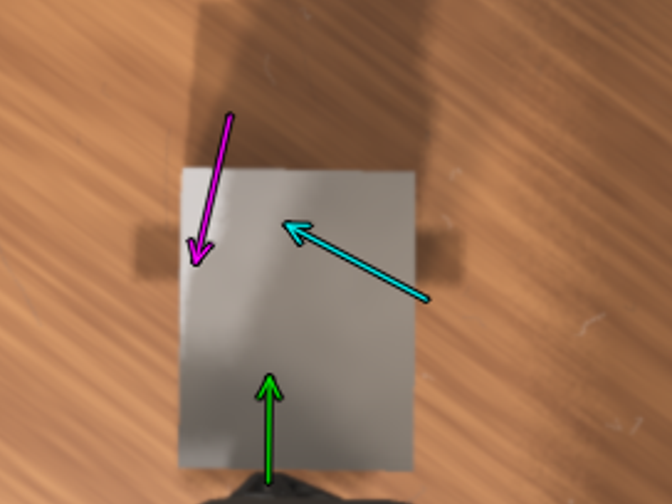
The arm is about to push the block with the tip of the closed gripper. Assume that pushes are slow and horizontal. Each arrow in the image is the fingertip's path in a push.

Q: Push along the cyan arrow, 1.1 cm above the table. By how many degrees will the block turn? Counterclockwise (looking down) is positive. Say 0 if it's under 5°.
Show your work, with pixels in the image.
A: The push goes from [426, 299] to [287, 225].
In the image, it goes mostly left.
The center of mass is at [281, 313]. Projected to the push's height, it's at [272, 310].
The push's line passes above the center of mass.
Pushing left, above the center of mass, turns it counterclockwise.
Answer: 41
